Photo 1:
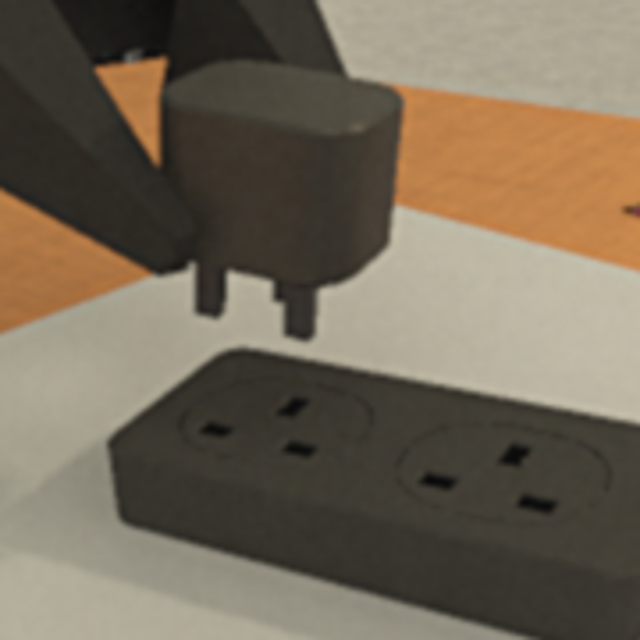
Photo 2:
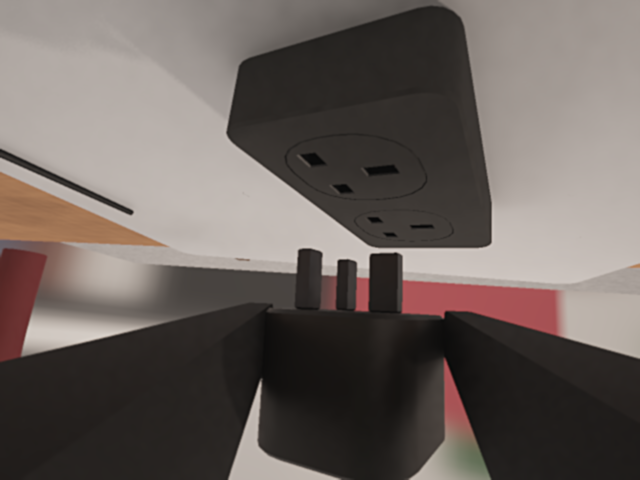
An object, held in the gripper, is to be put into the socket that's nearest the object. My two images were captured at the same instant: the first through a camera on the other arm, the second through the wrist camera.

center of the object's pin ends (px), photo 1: (272, 310)
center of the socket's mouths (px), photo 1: (276, 420)
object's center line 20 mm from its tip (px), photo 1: (276, 224)
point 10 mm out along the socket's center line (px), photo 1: (274, 381)
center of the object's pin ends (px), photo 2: (360, 254)
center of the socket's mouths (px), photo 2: (356, 173)
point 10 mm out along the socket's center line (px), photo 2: (353, 204)
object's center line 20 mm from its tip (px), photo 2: (358, 327)
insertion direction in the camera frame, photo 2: [0.11, -0.96, 0.24]
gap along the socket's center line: 25.7 mm
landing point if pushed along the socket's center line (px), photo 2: (367, 169)
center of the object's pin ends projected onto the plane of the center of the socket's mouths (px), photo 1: (278, 411)

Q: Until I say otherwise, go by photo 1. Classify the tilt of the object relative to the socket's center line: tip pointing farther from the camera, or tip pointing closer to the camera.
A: farther

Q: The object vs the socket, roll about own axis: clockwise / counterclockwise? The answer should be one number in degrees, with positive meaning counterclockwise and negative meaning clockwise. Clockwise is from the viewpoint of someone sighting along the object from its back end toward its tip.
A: 4

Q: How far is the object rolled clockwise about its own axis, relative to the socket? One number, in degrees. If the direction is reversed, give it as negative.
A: -4

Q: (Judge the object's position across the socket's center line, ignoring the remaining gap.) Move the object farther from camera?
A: No

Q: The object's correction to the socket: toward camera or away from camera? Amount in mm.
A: Toward camera, 4.6 mm.
